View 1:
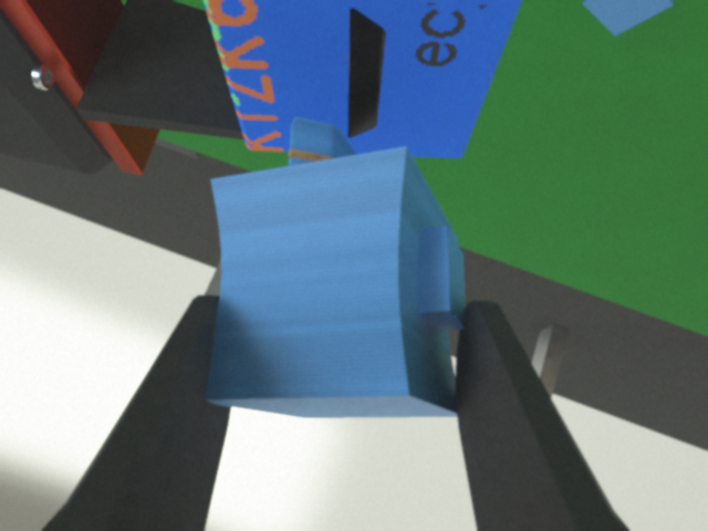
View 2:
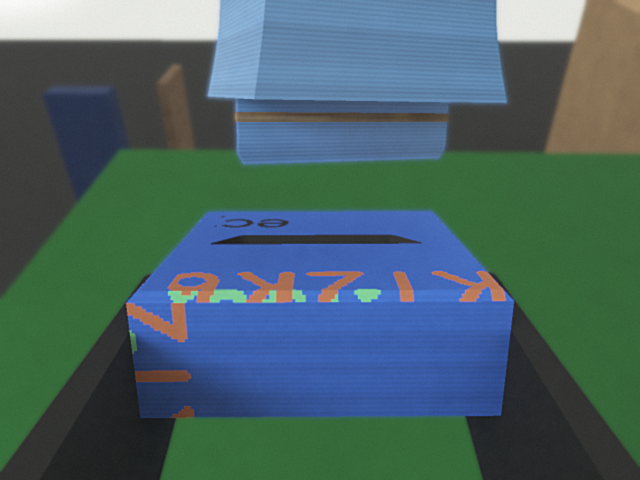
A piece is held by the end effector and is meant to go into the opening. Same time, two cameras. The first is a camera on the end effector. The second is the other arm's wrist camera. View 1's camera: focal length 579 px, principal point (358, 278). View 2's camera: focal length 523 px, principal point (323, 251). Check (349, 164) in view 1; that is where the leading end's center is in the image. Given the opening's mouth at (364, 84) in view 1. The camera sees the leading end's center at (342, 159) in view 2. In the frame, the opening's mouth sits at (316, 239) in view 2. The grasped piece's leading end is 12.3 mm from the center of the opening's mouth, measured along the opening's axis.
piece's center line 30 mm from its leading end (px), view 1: (345, 356)
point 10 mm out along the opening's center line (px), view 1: (363, 139)
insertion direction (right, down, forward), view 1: [0.03, -0.95, 0.32]
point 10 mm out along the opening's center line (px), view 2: (316, 173)
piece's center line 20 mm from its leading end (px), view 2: (346, 4)
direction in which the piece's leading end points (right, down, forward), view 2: [-0.02, 0.96, 0.29]
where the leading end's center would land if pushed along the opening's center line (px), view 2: (341, 242)
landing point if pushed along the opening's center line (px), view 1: (351, 98)
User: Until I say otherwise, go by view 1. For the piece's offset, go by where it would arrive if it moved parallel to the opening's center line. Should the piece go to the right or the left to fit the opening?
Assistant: It should go to the right.
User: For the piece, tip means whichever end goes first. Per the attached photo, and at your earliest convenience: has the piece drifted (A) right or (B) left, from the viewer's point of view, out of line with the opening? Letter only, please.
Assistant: B
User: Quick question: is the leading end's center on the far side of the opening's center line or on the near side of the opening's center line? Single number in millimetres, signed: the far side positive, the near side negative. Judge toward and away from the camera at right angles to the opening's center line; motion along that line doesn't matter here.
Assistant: 3.7
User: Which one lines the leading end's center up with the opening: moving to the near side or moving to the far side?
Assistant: near side
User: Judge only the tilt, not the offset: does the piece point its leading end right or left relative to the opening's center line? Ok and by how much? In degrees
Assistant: left, 1°
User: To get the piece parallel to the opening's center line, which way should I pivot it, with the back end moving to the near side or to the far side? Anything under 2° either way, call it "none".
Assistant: none
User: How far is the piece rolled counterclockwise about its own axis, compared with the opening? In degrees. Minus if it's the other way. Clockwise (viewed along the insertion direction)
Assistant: 21
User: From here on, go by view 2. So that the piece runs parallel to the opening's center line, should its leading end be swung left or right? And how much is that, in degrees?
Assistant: right, 1°
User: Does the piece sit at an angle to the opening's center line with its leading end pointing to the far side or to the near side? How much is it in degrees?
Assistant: near side, 1°
